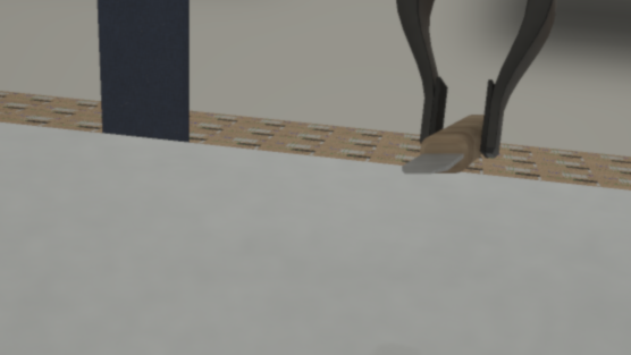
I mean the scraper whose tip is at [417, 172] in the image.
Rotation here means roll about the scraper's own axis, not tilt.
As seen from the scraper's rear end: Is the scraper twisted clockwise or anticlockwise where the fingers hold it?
Clockwise
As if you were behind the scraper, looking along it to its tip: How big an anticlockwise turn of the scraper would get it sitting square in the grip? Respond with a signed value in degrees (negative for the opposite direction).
6
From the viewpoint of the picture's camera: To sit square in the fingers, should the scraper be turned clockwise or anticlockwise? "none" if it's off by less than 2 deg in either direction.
Clockwise
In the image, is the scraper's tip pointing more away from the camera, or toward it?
Toward
